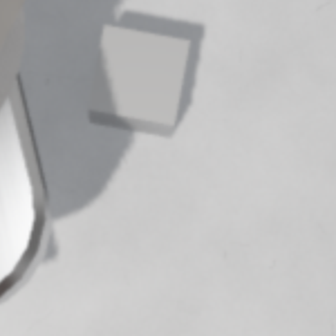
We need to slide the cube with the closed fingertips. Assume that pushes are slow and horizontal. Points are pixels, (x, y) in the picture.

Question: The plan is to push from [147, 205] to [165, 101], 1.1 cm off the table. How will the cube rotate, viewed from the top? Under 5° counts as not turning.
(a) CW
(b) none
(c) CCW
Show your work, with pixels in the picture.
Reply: In the picture, it goes mostly up.
The center of mass is at [138, 83].
The push's line passes right of the center of mass.
Pushing up, right of the center of mass, turns it counterclockwise.
Answer: c
